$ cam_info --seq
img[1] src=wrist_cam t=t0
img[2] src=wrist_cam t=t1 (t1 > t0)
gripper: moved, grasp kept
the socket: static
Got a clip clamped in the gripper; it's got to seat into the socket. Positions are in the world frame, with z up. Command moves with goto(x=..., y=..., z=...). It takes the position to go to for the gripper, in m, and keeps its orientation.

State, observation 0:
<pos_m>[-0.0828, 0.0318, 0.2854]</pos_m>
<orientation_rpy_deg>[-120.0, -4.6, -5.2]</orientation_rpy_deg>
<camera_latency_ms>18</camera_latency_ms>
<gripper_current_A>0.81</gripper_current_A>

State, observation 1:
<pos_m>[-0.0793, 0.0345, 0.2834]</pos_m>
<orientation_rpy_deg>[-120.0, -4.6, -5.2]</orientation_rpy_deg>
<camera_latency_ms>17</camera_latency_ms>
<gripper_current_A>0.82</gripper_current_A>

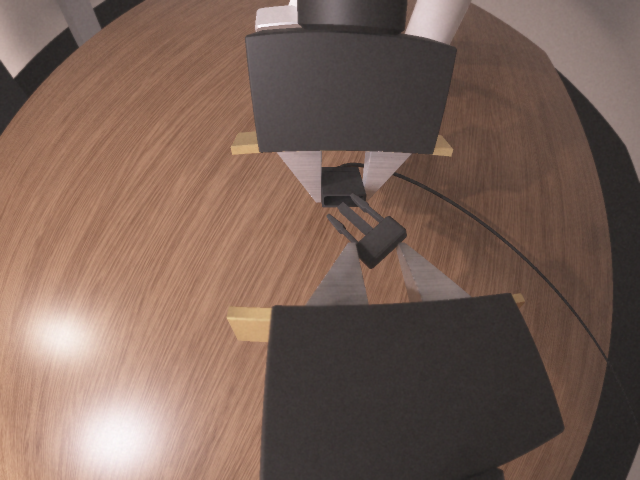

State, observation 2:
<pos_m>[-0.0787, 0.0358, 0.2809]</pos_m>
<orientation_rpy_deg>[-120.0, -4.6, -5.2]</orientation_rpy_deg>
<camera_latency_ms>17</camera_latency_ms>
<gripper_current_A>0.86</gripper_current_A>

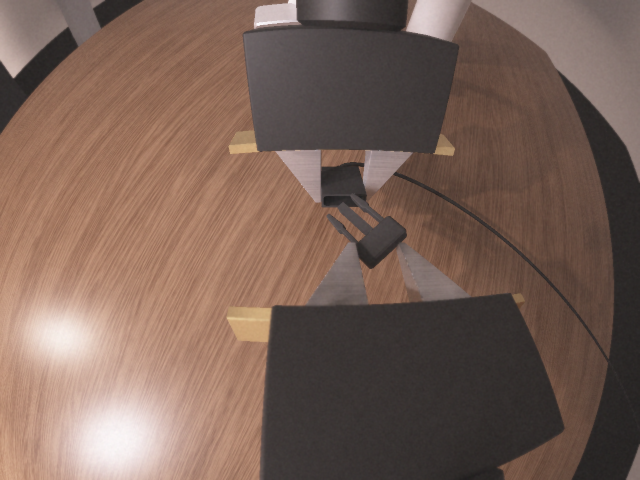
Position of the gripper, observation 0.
[-0.0828, 0.0318, 0.2854]
